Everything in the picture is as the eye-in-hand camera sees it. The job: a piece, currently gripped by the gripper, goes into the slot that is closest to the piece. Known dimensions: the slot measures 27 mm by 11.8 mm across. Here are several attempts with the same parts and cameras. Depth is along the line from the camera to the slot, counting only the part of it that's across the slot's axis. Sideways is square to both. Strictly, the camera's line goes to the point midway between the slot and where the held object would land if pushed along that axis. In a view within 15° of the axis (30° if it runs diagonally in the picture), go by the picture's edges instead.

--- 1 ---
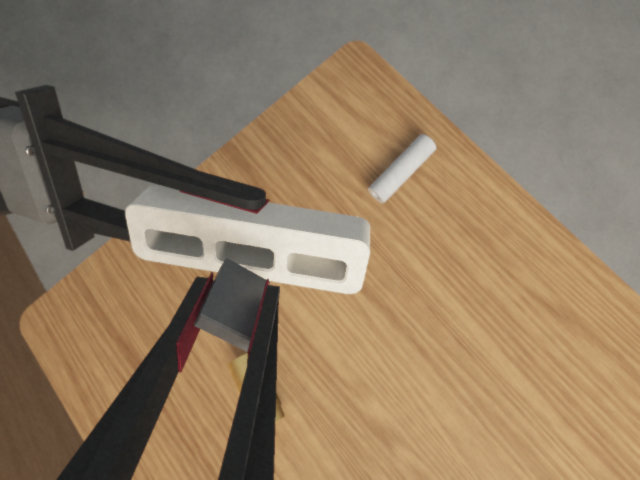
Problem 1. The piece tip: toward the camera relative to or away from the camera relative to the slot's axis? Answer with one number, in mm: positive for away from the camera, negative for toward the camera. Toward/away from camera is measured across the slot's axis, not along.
+1.1
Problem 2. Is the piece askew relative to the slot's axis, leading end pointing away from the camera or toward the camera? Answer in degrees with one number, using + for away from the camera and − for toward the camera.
+7
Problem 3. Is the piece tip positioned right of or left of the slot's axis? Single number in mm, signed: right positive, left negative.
+3.8
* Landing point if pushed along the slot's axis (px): (251, 261)

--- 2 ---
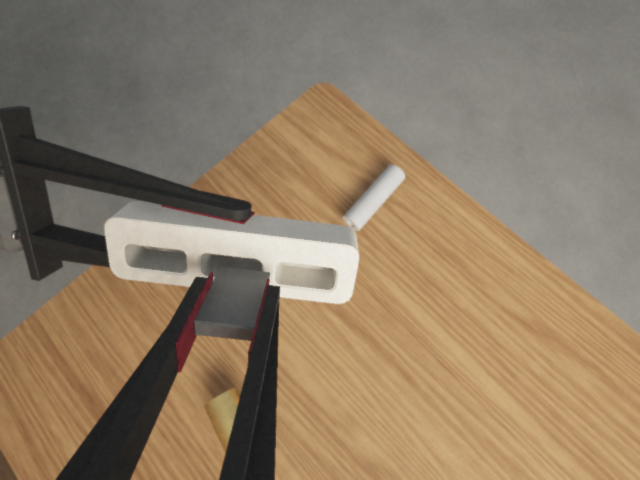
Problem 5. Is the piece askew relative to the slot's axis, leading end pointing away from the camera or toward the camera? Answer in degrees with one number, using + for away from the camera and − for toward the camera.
0
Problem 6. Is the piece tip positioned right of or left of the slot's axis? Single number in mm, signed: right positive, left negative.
+7.0
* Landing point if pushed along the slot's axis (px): (246, 272)

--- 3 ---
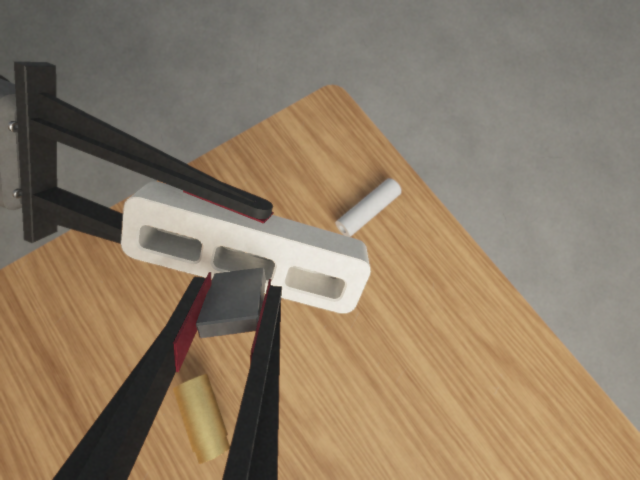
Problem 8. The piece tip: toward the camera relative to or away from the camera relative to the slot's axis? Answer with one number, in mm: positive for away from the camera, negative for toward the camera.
+2.9
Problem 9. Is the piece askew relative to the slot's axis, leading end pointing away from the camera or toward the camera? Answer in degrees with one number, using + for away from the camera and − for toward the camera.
+6
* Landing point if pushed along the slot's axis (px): (242, 270)

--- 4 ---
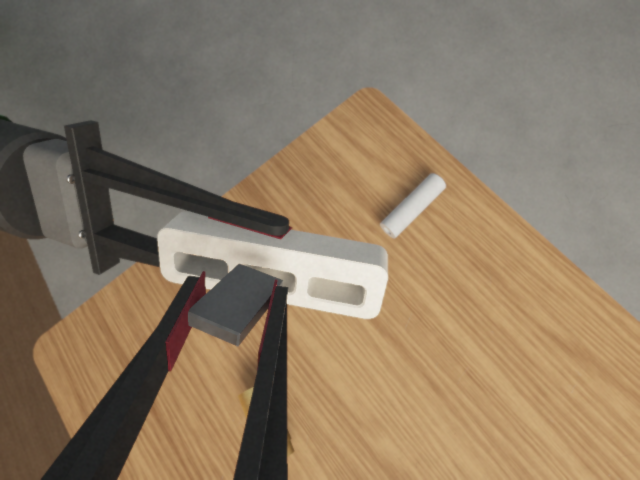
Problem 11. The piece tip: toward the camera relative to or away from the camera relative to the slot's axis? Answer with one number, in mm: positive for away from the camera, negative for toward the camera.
-9.2
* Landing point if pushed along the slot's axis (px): (267, 262)

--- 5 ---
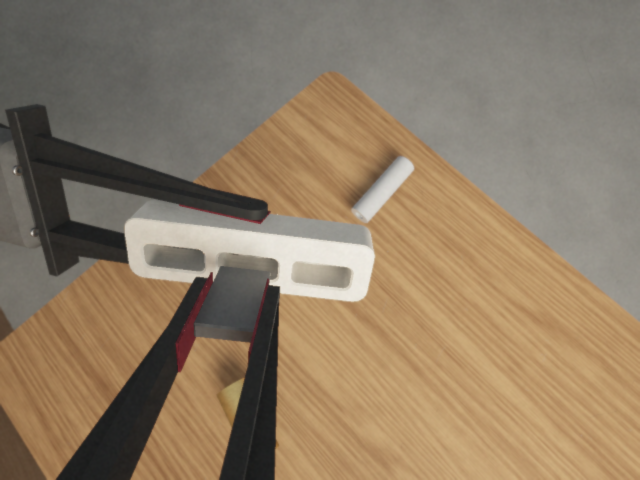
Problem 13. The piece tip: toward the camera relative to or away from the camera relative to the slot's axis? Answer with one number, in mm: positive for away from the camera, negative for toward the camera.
0.0
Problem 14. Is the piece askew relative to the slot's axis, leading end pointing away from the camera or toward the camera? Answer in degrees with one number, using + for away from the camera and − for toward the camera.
0
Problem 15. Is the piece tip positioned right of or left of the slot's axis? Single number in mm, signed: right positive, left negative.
0.0
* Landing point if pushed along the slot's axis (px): (247, 267)

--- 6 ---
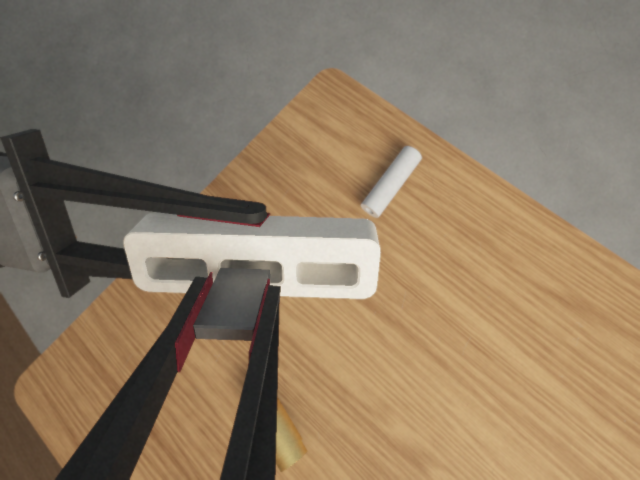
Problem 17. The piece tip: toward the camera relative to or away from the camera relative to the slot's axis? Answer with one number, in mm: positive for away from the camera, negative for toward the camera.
+1.4
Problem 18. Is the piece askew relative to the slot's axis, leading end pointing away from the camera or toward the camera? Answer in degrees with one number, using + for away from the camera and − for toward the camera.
0
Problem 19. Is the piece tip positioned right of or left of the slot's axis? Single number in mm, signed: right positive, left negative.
-2.1
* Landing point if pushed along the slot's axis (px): (245, 273)

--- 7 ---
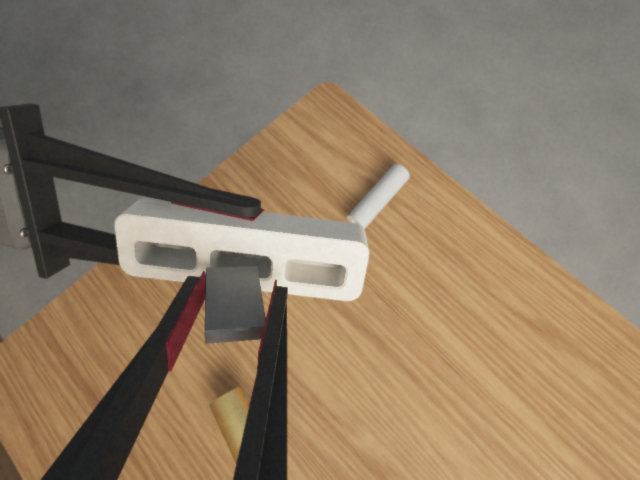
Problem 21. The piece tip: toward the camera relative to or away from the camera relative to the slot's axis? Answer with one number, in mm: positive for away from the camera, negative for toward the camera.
+2.6
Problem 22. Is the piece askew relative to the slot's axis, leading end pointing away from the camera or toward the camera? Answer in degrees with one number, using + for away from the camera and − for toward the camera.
0
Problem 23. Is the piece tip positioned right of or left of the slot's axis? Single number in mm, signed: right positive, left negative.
-2.1
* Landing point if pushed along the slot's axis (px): (233, 268)
